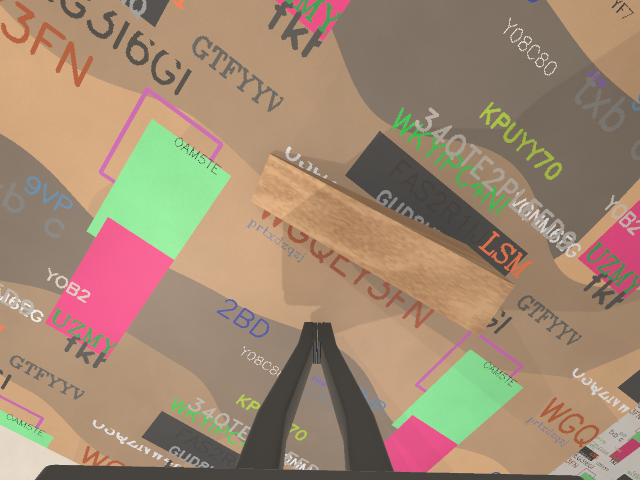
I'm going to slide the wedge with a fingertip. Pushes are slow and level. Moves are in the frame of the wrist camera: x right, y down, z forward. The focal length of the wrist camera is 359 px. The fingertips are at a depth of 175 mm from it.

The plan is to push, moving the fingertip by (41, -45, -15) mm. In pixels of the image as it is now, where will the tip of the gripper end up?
(408, 240)

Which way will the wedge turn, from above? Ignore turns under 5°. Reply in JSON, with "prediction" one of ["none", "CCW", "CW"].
{"prediction": "CCW"}
